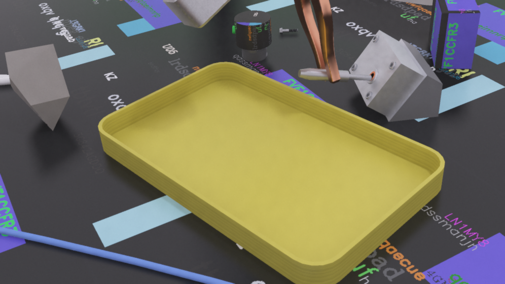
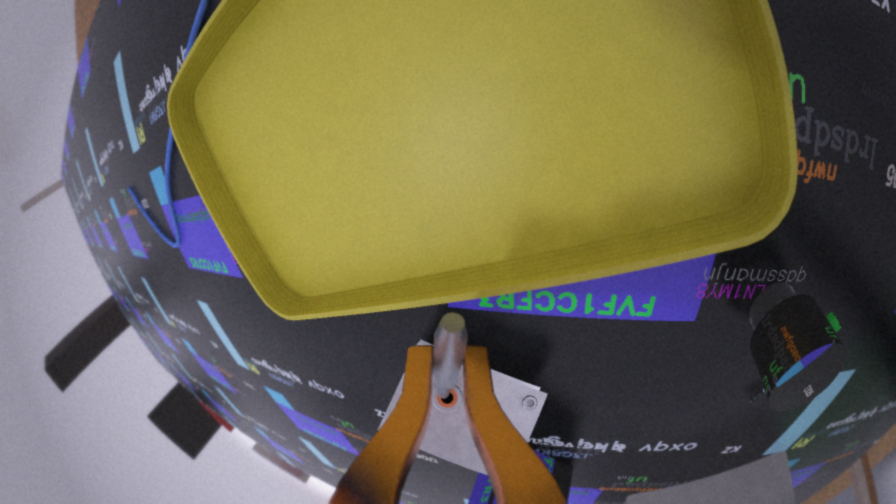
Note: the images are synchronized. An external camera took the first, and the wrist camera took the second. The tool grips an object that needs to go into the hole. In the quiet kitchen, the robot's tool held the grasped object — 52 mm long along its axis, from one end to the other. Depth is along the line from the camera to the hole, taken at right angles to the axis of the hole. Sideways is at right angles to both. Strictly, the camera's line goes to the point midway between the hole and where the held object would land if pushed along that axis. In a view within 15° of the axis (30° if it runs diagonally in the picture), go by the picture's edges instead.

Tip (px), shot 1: [370, 78]
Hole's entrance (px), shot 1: [371, 76]
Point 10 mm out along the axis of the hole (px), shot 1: [360, 70]
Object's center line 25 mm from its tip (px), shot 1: [337, 75]
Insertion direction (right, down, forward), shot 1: [0.85, 0.38, 0.37]
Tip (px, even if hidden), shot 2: [443, 393]
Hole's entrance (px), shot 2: [447, 397]
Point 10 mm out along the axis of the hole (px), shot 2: [446, 400]
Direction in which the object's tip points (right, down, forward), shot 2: [-0.05, 0.67, 0.74]
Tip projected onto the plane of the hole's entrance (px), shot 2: [443, 393]
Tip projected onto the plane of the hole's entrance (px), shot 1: [371, 78]
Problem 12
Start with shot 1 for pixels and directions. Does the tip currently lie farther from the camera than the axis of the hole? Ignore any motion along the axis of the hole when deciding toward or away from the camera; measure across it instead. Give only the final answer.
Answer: No
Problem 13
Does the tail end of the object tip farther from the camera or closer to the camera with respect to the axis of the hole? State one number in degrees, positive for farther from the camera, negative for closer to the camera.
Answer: +1
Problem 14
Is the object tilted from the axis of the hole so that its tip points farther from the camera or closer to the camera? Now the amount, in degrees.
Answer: 1 degree closer
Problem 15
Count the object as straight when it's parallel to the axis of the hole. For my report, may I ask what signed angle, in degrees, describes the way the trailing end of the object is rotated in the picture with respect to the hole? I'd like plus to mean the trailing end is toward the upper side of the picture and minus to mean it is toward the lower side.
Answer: -22°
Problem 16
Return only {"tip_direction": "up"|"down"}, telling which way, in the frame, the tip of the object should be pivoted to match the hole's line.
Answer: {"tip_direction": "down"}
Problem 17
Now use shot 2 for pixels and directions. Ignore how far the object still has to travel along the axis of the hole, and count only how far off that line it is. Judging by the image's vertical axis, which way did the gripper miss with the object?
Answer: Up
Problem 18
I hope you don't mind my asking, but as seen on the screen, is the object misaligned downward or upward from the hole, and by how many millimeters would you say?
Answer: Upward, 1.6 mm
